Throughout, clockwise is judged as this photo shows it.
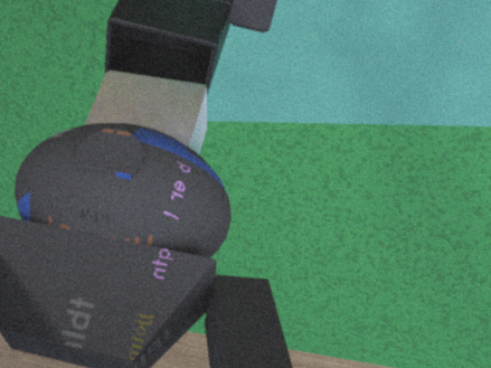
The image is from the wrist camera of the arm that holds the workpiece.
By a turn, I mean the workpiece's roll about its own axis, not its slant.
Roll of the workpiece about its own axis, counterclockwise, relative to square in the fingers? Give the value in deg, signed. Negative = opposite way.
10
